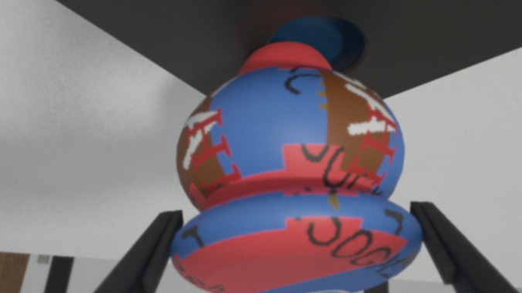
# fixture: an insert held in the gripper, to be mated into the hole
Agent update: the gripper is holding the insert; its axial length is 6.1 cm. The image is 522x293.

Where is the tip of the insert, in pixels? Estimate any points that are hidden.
[284, 69]

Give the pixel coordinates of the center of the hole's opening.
[316, 51]

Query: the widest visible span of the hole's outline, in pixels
97 px

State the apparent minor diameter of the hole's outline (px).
62 px

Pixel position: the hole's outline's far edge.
[316, 80]

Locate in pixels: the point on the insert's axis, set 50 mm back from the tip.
[296, 235]

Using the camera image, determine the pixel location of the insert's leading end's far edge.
[287, 92]

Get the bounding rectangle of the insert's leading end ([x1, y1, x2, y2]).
[244, 42, 324, 92]

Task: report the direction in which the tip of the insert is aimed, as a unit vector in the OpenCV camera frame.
[-0.07, -0.87, 0.48]

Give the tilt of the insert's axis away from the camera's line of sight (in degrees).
52°

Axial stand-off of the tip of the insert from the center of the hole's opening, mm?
2.0 mm

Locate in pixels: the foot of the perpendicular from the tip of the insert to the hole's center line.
[317, 57]

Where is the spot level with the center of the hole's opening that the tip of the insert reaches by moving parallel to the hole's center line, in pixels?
[284, 63]

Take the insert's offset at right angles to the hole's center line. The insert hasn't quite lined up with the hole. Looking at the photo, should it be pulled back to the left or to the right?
It should be pulled back to the right.

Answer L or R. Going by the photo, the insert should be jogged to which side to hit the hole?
R

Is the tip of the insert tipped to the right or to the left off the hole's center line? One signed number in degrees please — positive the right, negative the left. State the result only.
-2

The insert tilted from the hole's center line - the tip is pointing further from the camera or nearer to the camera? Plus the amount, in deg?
Further, 1°

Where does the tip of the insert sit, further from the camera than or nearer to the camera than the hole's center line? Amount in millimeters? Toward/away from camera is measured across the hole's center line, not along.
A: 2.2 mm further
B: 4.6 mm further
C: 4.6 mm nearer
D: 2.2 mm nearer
B
